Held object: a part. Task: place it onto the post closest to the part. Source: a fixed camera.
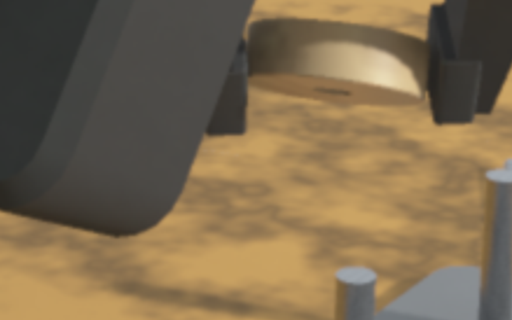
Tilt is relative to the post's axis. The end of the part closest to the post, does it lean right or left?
It leans left.
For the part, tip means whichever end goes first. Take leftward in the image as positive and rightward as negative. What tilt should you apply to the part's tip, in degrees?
-5°
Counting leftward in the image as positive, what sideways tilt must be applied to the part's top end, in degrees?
5°
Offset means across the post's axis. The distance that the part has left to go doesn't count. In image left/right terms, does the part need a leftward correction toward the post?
No
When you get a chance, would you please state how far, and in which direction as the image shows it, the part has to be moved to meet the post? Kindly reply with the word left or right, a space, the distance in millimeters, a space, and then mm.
right 5 mm
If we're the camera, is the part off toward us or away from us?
away from us
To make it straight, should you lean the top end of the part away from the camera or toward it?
toward
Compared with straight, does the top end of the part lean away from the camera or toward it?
away
